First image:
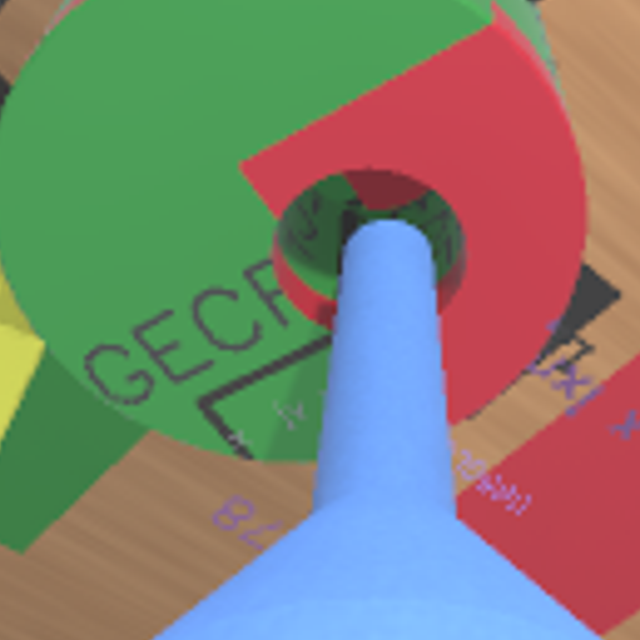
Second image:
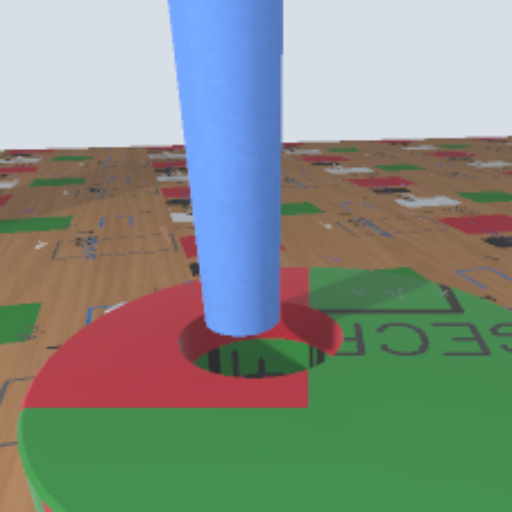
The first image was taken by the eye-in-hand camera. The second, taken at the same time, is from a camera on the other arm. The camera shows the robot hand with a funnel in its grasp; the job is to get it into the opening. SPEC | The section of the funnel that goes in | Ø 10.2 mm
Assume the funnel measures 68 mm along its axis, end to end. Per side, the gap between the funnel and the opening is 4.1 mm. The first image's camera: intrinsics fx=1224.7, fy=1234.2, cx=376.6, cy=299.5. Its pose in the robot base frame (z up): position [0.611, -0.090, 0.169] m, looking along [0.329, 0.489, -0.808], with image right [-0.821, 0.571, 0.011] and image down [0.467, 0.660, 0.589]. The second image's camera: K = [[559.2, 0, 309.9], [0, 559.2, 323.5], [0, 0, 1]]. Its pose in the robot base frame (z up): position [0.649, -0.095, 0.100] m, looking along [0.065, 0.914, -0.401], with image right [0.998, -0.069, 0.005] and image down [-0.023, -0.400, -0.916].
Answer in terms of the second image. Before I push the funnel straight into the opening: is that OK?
Yes. It's lined up and straight, so slide it straight in.

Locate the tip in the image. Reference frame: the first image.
(388, 258)

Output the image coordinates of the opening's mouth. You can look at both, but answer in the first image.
(369, 256)

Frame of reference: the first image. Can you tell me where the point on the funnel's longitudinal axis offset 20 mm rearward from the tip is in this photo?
(385, 394)

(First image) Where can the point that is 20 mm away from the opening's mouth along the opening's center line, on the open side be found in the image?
(365, 388)

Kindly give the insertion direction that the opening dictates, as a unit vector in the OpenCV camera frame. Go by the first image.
[0.01, -0.55, 0.83]

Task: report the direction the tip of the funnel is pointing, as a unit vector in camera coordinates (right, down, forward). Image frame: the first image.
[0.02, -0.56, 0.83]

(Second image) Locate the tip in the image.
(242, 319)

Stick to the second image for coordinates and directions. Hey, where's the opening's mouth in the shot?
(261, 334)

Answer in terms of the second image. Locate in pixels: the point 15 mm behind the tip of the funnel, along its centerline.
(235, 183)

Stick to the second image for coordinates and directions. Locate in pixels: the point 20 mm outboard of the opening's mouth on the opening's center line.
(253, 151)

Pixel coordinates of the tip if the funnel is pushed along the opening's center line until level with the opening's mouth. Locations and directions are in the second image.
(243, 334)

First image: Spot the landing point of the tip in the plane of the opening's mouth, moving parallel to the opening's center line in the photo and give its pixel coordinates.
(388, 247)
